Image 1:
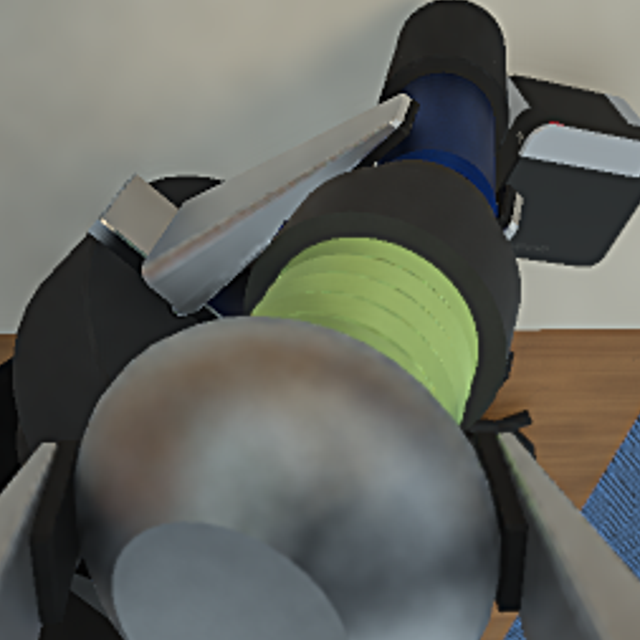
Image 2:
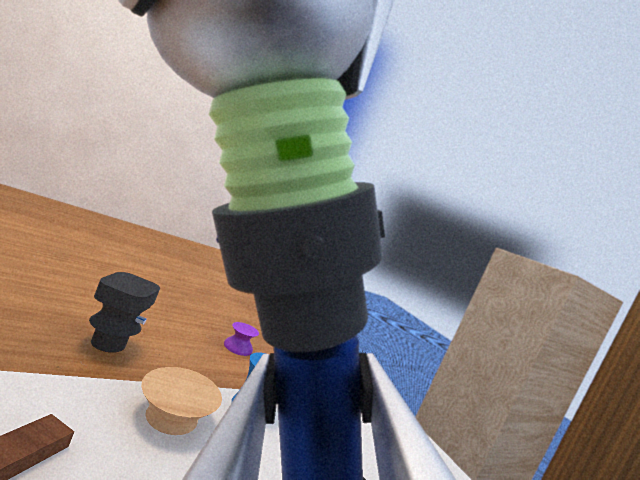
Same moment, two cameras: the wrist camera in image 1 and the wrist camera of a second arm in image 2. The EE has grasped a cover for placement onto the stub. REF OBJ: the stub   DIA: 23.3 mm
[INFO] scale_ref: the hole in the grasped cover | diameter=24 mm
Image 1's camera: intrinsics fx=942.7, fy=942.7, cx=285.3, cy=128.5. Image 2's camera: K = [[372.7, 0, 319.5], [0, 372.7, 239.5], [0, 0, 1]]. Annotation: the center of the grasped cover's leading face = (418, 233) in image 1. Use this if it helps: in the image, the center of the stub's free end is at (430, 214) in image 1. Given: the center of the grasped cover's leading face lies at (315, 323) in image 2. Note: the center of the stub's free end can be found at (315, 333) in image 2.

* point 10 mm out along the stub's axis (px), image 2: (314, 298)
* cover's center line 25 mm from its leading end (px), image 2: (299, 231)
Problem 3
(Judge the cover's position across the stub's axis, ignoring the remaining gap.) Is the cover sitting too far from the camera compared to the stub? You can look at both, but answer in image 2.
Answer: No
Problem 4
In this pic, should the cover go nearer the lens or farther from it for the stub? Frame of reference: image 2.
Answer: Farther
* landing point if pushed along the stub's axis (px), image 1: (420, 223)
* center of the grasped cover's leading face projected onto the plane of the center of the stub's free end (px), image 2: (315, 337)
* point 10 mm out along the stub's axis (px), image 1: (427, 239)
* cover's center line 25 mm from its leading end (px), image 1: (384, 304)
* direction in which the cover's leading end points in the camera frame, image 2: [0.15, 0.96, 0.24]
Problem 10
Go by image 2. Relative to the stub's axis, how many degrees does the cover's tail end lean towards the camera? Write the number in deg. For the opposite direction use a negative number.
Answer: 6
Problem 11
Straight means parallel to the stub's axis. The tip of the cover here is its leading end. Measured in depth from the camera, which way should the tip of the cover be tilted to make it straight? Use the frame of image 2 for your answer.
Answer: Toward the camera
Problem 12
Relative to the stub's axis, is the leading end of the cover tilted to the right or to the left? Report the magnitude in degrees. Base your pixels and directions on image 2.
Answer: 6° right
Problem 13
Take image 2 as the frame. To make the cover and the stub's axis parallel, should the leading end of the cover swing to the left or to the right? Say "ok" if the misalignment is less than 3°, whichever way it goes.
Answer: left
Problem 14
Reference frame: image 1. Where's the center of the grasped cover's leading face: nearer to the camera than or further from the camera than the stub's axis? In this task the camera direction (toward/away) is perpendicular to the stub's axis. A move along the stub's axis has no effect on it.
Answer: further
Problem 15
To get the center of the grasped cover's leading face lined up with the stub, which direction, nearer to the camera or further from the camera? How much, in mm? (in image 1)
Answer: 2 mm nearer
